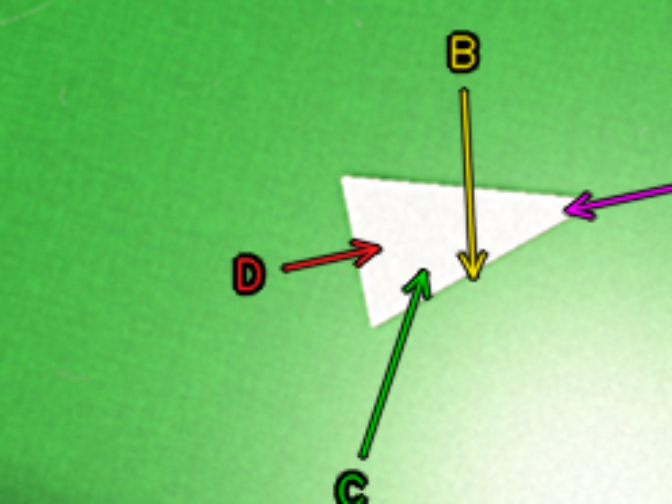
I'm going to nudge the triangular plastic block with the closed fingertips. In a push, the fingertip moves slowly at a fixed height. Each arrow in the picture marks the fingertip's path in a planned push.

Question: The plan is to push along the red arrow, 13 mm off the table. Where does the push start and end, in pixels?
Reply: From [285, 268] to [376, 248]

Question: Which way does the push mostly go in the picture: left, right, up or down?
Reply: right

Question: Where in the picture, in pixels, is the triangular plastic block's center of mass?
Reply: [438, 237]

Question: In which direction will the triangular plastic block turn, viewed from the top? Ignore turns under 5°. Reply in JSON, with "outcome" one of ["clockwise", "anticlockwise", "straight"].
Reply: {"outcome": "straight"}
